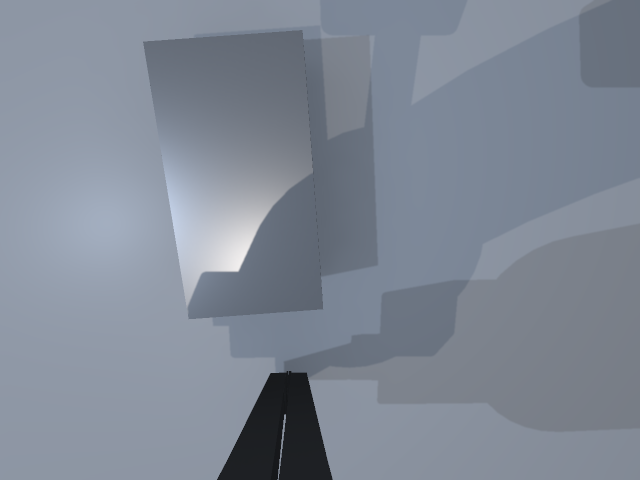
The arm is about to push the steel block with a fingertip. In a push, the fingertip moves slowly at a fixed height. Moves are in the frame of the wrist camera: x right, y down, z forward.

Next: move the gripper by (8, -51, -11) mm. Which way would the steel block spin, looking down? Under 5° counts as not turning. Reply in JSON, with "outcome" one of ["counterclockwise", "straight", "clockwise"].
{"outcome": "counterclockwise"}

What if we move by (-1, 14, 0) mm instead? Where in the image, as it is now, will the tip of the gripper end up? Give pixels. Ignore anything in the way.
(286, 414)
